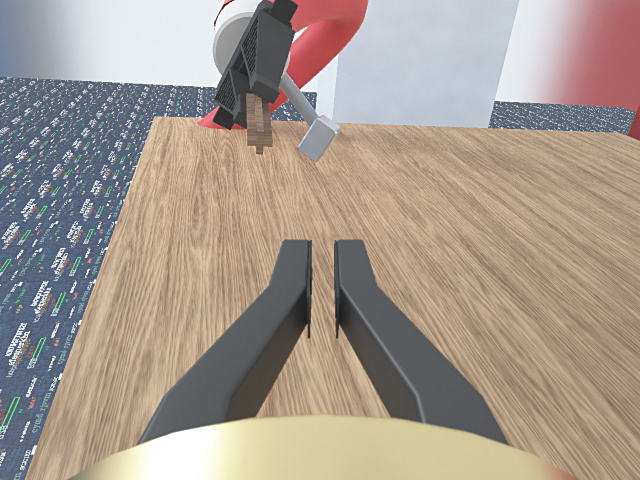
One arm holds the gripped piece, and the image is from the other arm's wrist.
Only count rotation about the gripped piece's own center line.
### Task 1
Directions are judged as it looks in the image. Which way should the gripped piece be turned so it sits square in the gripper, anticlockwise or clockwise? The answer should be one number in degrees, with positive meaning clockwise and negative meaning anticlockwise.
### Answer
26
